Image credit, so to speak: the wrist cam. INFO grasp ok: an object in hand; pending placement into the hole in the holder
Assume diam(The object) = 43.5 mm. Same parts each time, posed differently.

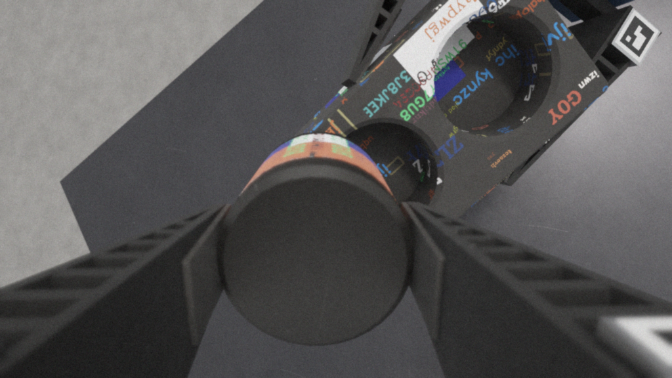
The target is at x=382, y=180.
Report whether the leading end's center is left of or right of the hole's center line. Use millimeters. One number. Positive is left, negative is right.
23.6
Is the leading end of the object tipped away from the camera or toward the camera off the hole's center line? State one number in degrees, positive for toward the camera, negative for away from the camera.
0
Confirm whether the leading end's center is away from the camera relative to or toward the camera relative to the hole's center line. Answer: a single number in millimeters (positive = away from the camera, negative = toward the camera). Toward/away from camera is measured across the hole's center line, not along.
-7.3
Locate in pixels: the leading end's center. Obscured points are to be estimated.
x=319, y=192
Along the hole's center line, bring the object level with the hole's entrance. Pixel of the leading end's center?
x=319, y=180

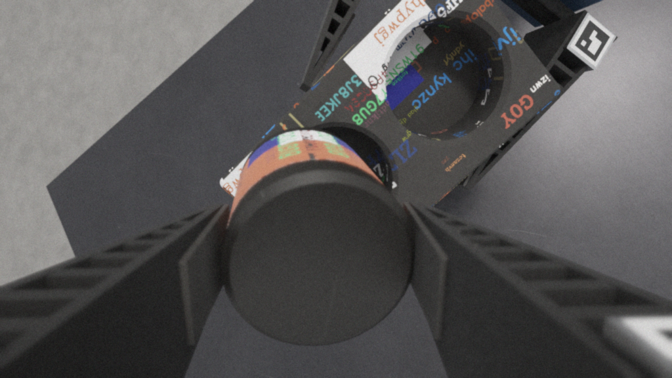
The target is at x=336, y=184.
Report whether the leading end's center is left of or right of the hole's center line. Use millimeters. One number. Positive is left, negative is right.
12.4
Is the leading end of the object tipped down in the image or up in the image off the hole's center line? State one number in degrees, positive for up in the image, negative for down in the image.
4
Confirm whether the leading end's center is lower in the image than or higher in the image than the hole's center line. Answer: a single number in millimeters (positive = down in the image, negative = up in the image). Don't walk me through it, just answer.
-3.4
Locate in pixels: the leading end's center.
x=303, y=188
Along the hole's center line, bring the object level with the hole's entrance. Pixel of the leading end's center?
x=305, y=176

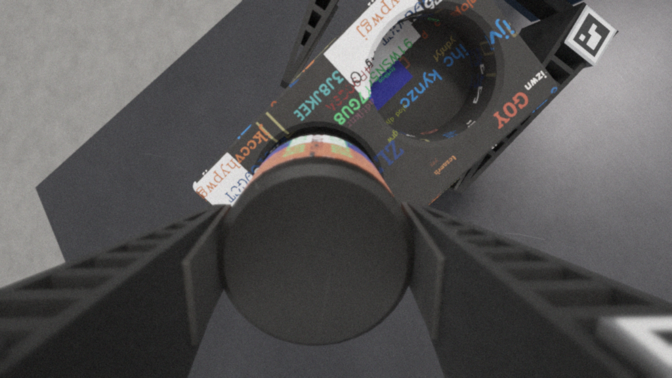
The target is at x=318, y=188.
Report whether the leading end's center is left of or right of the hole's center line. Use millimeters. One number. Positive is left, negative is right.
0.0
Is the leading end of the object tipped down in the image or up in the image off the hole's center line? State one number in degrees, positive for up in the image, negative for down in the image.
0
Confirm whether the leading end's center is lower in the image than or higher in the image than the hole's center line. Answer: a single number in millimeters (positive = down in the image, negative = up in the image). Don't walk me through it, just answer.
0.0
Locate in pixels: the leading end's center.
x=318, y=194
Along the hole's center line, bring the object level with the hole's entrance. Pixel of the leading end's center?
x=318, y=188

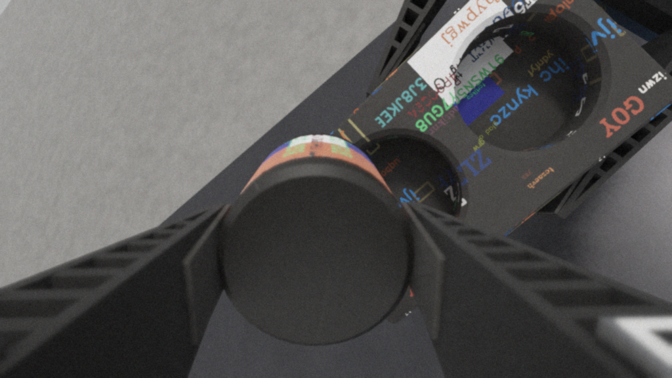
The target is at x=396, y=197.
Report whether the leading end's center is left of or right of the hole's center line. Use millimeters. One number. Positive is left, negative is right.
26.7
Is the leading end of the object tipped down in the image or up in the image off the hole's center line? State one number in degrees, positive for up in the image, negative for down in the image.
10
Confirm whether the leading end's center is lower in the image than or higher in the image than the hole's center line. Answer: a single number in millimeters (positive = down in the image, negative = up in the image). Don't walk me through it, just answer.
-1.5
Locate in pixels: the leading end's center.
x=318, y=194
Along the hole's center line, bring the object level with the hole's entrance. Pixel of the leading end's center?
x=323, y=192

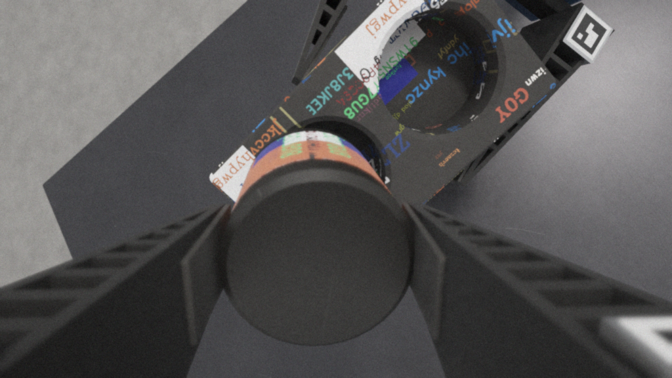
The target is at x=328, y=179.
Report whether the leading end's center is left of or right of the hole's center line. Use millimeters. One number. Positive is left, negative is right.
6.8
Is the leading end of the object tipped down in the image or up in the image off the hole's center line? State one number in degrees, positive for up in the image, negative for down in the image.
3
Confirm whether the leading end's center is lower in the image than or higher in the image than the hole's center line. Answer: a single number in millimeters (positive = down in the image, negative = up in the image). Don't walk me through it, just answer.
-0.4
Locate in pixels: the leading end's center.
x=310, y=189
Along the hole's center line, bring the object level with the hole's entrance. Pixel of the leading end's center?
x=311, y=178

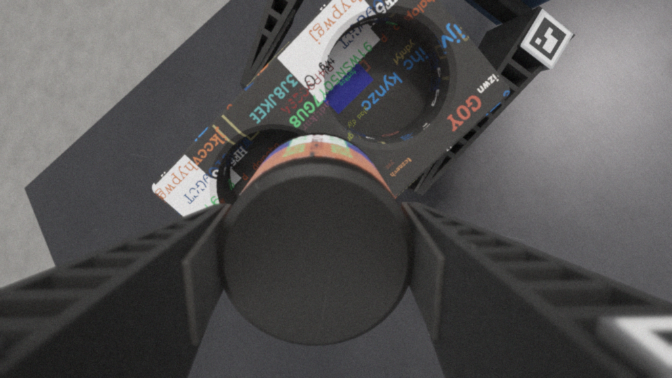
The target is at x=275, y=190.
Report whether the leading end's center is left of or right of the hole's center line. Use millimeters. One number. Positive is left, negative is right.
-15.2
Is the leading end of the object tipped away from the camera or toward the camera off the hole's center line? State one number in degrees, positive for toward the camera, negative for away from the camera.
0
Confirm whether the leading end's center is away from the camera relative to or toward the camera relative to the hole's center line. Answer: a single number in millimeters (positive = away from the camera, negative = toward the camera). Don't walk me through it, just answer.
-4.8
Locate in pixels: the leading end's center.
x=318, y=194
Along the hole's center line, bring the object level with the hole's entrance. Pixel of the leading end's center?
x=318, y=186
